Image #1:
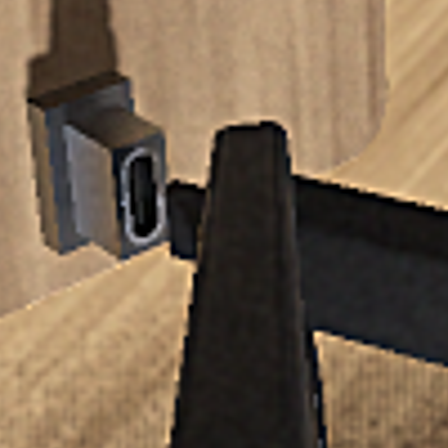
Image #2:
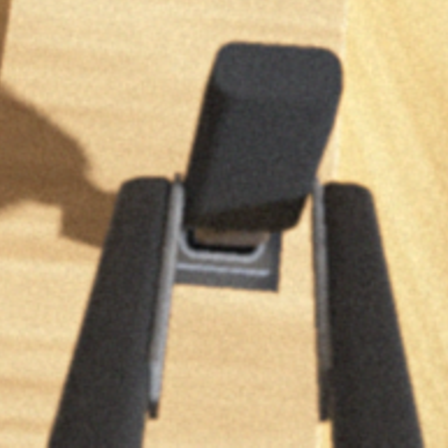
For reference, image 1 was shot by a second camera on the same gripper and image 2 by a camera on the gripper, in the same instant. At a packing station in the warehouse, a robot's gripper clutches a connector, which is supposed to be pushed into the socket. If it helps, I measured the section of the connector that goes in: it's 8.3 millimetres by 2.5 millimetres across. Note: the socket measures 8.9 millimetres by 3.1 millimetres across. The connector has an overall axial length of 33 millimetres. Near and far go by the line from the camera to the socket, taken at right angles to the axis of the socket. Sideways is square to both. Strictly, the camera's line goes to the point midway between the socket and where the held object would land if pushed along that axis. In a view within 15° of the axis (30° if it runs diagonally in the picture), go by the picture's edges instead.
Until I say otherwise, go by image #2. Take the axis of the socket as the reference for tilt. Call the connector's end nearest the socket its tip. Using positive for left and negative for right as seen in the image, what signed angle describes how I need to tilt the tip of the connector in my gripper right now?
-4.8°
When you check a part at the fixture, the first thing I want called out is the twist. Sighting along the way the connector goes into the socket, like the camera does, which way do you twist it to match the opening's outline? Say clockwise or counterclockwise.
clockwise
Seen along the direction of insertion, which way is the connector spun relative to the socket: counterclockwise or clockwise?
It's spun counterclockwise.
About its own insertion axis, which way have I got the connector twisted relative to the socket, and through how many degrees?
Counterclockwise, through 3.6 degrees.
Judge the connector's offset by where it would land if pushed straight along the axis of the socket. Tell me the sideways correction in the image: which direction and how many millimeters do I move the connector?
Left, 1 mm
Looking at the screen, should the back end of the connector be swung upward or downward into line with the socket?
downward
